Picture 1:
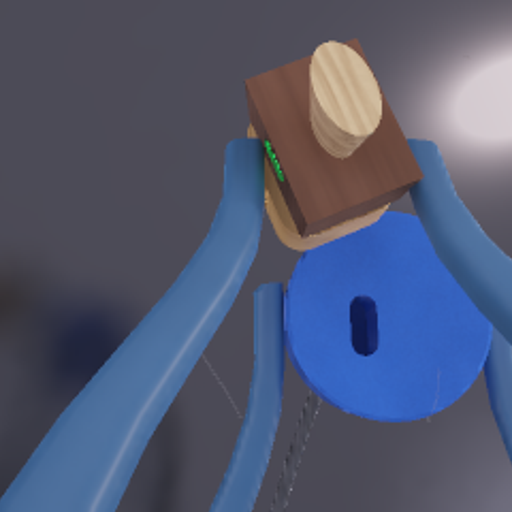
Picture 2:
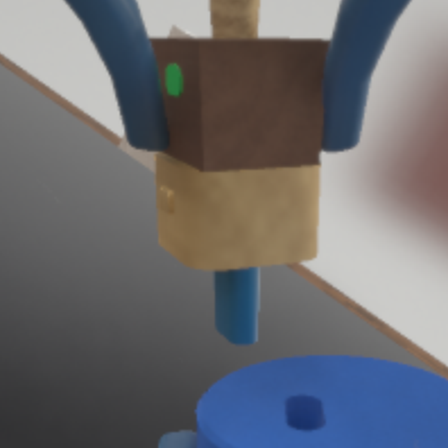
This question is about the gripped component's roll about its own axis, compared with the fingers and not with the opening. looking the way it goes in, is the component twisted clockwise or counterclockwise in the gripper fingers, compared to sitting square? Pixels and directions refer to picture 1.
counterclockwise
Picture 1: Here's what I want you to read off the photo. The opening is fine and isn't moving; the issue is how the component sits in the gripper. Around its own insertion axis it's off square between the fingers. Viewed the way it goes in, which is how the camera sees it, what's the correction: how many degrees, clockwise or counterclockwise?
23 degrees clockwise
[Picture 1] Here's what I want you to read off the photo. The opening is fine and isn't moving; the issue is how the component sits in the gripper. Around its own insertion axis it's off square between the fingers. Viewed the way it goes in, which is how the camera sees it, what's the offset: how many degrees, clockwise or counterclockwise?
23 degrees counterclockwise
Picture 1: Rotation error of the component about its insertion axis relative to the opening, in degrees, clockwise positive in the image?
-21
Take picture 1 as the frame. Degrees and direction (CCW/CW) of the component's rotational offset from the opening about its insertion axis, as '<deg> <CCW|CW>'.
21 CCW
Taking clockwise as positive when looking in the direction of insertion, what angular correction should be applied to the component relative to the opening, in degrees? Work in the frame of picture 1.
21°
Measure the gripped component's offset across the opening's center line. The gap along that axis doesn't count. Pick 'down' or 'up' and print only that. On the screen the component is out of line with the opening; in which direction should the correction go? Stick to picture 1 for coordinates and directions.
down
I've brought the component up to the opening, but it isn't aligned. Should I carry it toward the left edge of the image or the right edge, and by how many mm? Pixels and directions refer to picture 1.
The right edge, 12 mm
